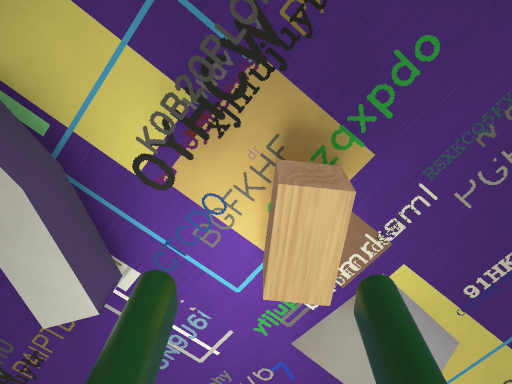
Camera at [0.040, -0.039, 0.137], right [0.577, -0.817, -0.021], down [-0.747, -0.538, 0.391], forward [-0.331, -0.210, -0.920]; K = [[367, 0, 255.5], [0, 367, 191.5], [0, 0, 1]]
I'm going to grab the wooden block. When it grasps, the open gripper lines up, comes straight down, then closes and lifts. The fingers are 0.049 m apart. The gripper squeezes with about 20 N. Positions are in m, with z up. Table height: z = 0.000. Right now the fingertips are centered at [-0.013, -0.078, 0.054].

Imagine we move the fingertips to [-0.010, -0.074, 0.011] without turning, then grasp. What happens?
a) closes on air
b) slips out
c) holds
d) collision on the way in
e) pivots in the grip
d

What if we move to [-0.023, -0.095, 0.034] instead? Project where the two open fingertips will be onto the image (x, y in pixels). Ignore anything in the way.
[218, 297] and [360, 300]

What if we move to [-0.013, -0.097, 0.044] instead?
[238, 301] and [393, 305]

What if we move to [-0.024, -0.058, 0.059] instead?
[88, 295] and [272, 299]

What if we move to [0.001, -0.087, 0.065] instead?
[230, 300] and [432, 305]

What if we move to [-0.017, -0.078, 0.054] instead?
[171, 301] and [345, 305]
